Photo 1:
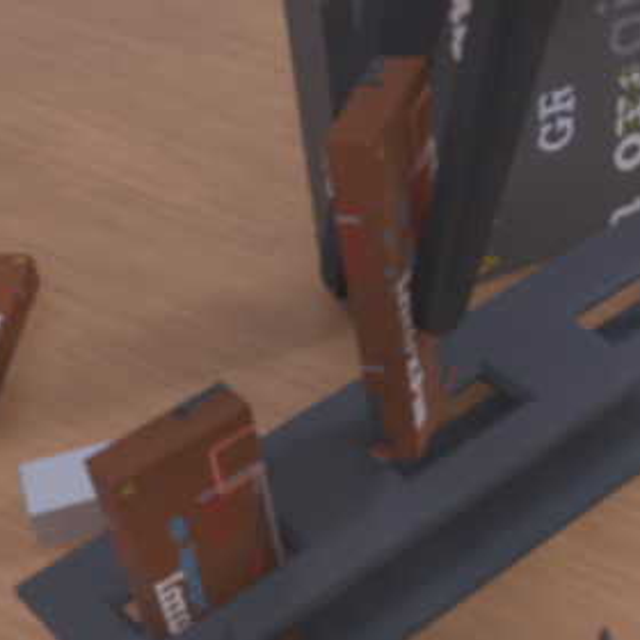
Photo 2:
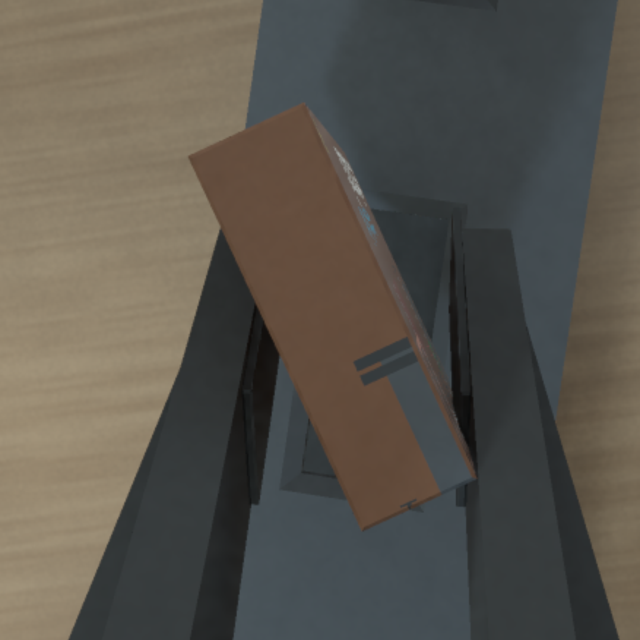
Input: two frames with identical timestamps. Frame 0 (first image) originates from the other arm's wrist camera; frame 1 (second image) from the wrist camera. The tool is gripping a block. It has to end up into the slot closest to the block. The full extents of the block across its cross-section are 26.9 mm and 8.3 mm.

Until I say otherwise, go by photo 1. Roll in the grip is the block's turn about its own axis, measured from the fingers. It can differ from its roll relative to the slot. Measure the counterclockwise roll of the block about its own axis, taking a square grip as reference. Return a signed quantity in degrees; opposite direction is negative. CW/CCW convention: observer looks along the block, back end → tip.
25.4
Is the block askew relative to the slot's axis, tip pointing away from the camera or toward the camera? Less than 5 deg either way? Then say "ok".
ok
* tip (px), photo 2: [361, 281]
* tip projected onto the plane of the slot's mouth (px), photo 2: [369, 280]
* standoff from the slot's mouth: 7.8 mm
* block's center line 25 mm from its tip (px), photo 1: [402, 298]
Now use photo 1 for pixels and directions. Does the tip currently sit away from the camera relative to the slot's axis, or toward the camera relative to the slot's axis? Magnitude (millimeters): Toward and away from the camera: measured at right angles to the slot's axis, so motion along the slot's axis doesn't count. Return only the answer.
toward, 6.0 mm
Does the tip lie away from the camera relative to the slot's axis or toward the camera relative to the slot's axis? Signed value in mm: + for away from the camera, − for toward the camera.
-6.0
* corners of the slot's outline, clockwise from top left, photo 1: [362, 442], [480, 367], [524, 398], [405, 476]
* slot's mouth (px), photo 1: [444, 420]
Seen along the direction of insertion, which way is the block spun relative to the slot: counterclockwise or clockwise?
It's spun counterclockwise.
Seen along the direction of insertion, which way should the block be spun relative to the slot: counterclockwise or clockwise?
It should be spun clockwise.
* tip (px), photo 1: [418, 412]
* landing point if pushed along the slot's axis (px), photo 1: [420, 442]
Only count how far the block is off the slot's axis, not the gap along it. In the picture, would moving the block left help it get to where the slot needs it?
No
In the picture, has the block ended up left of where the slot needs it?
Yes
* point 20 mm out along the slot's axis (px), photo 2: [352, 362]
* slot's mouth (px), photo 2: [373, 348]
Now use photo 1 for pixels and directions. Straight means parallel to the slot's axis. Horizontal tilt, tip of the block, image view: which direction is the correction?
Left
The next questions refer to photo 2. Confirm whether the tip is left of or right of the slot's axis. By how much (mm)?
left, 0.4 mm
